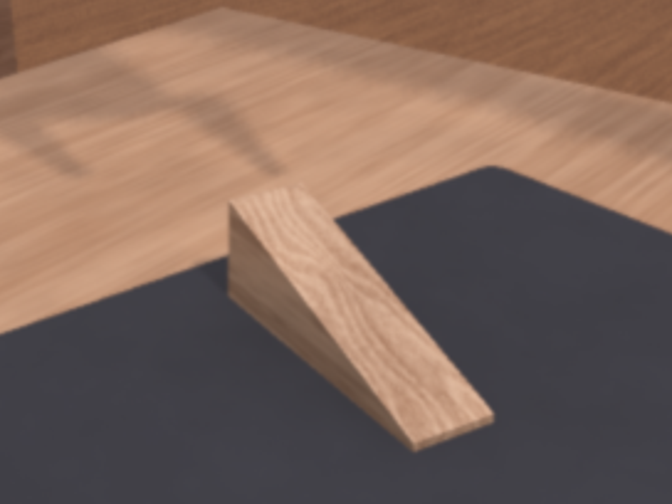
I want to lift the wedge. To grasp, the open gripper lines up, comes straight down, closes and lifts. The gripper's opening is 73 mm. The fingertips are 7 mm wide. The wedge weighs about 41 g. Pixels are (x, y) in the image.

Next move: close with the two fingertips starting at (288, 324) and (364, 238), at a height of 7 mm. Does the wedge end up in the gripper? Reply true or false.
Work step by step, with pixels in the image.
Way in: a finger hits the wedge at (284, 273).
Answer: false
